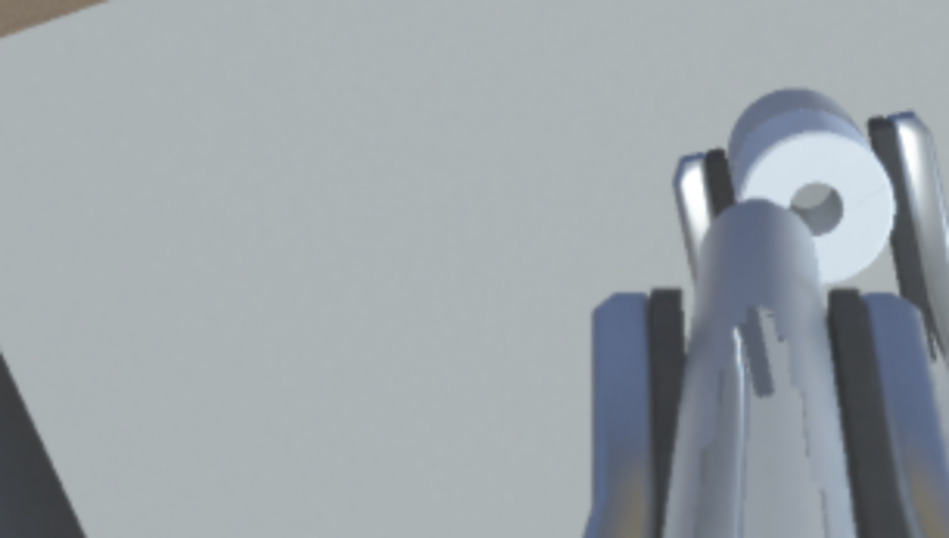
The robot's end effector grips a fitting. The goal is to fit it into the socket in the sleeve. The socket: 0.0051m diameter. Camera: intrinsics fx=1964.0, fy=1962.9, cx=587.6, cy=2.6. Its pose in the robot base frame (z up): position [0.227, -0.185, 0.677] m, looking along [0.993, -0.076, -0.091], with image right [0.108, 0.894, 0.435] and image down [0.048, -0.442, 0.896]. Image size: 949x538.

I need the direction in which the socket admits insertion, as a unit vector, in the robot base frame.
[0.99, 0.00, -0.17]
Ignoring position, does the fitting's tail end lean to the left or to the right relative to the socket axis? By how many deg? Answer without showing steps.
left, 2.9°
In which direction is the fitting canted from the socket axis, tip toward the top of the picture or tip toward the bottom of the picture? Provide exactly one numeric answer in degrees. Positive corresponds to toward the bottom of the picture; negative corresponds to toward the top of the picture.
0.0
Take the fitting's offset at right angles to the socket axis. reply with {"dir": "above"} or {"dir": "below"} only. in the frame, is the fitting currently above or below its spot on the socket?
{"dir": "above"}
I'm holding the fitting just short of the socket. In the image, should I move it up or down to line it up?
down
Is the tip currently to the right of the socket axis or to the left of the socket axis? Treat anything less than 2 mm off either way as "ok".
left
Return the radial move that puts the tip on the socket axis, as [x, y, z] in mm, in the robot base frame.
[0.9, 4.5, 5.5]
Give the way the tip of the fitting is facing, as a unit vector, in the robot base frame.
[0.99, 0.04, -0.14]
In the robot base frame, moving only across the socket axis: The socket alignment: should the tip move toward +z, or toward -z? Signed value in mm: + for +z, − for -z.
+5.5
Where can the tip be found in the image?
[757, 222]
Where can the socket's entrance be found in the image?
[816, 209]
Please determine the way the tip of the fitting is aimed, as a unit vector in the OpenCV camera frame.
[0.08, -0.10, 0.99]
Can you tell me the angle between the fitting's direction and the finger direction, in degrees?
28.2°
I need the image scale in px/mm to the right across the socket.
10.7
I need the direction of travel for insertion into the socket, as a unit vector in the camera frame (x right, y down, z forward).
[0.03, -0.10, 0.99]
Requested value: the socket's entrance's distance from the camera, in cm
18.7 cm
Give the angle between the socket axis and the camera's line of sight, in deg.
12.7°
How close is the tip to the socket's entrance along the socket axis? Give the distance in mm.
Can't tell exactly when looking along the axis: probably 11 to 31 mm. A look from the side would settle it.
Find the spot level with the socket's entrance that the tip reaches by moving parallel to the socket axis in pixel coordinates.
[746, 177]
